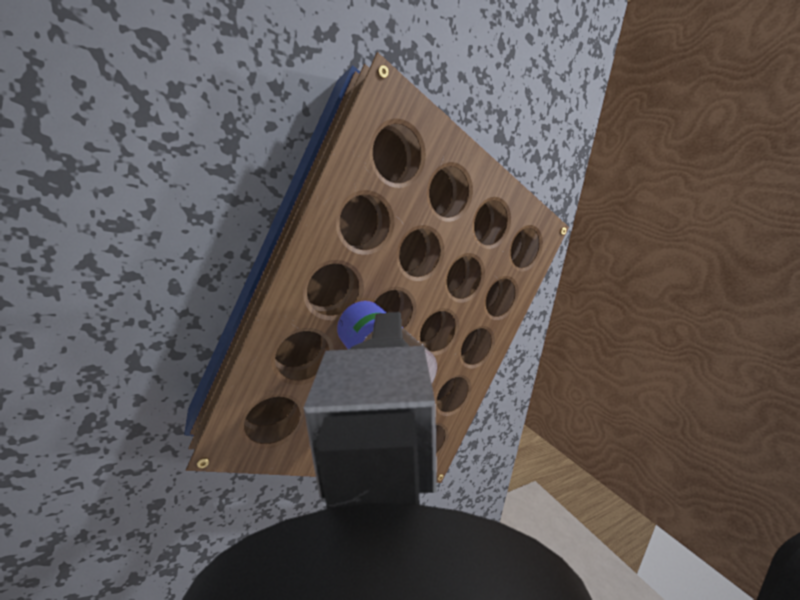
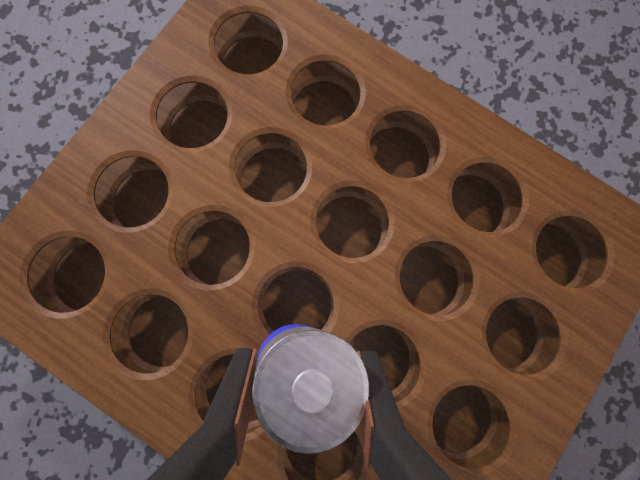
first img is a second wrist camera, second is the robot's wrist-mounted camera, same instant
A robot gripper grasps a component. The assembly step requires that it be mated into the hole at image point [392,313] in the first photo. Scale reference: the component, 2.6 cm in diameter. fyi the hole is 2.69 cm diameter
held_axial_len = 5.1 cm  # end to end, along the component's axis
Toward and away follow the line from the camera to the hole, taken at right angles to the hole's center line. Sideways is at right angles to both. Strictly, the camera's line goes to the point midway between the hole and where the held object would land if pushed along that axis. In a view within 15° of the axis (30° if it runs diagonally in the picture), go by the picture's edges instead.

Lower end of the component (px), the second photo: (295, 363)

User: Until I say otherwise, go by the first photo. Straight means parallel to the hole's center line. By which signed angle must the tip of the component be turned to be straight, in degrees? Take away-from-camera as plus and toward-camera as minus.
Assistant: +6°

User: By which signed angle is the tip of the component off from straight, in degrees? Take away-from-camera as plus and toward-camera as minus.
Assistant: -6°
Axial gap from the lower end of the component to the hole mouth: 1.4 mm
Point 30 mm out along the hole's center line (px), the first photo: (421, 333)
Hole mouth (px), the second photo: (295, 304)
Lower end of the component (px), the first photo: (360, 323)
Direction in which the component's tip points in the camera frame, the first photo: [-0.49, -0.36, 0.80]
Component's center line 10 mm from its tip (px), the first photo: (368, 332)

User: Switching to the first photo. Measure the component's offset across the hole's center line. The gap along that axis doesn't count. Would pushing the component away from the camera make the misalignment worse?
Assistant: No

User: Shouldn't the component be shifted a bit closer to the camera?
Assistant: No
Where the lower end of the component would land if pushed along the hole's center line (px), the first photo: (359, 322)
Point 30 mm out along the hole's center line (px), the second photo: (292, 305)
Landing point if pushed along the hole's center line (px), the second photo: (295, 362)

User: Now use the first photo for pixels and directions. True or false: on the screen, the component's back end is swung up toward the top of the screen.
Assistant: False

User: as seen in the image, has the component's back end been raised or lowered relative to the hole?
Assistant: it's been lowered.
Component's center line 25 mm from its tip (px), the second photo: (301, 373)
